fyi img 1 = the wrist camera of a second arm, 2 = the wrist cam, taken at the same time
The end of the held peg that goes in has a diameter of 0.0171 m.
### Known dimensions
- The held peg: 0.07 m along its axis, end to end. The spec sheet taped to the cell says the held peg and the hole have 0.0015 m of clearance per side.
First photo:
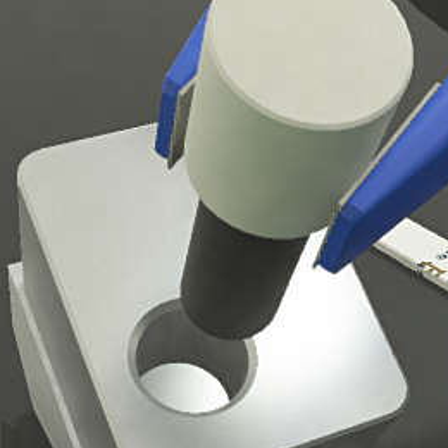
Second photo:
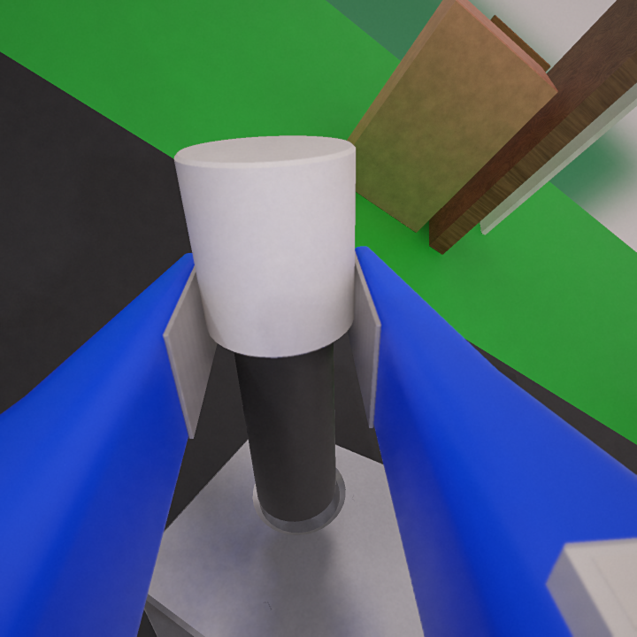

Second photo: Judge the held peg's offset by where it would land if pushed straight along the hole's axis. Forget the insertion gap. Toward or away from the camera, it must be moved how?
Away from the camera
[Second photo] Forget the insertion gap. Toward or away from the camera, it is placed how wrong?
Too much toward the camera
